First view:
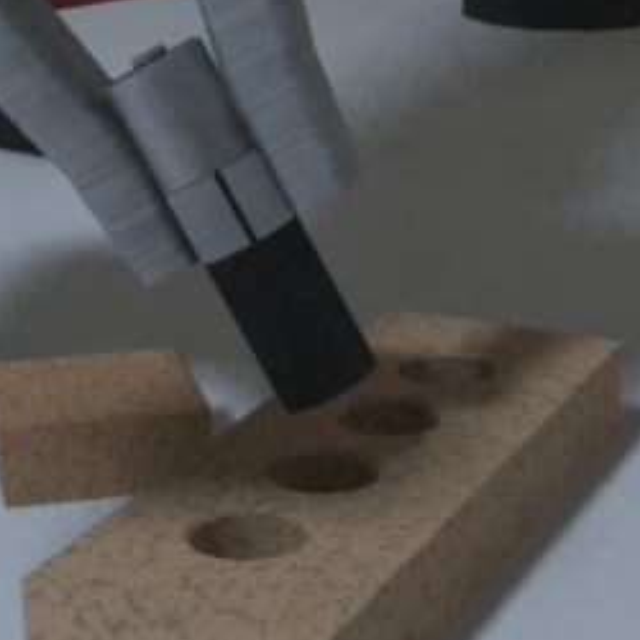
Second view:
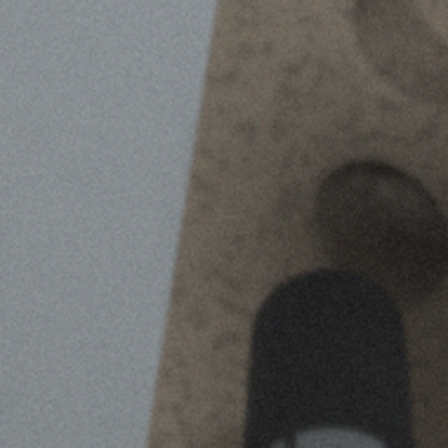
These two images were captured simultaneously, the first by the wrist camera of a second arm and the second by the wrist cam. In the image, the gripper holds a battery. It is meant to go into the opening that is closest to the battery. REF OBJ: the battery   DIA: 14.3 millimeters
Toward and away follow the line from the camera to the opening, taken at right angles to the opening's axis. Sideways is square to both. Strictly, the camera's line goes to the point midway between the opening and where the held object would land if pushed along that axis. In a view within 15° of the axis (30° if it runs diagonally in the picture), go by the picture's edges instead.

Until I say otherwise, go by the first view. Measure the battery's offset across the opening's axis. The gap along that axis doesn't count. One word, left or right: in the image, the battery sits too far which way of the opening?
right

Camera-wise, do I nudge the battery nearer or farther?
nearer

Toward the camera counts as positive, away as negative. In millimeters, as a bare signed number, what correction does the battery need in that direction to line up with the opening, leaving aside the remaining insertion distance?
4.9

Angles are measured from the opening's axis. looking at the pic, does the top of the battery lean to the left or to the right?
left

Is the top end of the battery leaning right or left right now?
Left

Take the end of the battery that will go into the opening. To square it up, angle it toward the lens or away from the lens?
Away from the lens

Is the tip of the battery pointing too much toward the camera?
Yes

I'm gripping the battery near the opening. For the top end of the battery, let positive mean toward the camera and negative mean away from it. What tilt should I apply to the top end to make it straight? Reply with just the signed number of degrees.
8
